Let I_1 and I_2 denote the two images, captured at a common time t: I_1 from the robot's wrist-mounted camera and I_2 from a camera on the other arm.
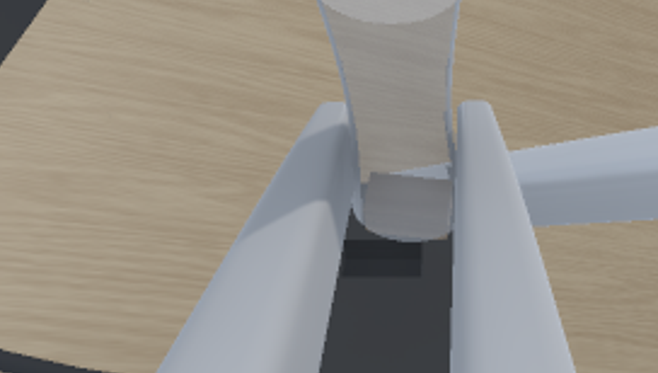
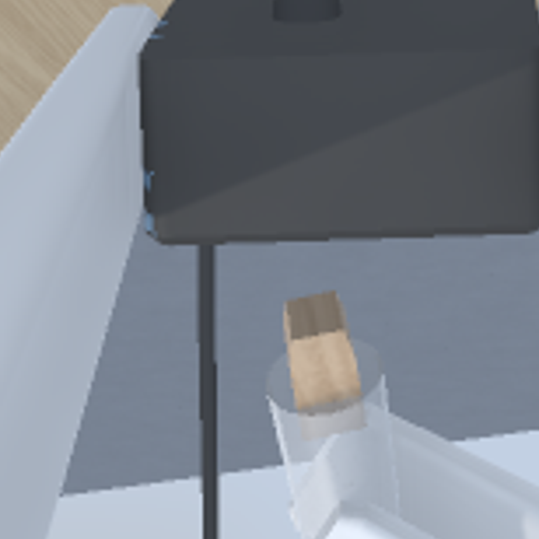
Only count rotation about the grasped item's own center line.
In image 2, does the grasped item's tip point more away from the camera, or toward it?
Toward

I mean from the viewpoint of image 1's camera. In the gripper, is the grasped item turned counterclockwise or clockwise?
Clockwise

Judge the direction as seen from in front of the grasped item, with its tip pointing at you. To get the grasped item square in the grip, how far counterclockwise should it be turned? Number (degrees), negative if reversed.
-7

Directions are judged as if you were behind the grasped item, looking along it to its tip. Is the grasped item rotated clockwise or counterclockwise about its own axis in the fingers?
Clockwise
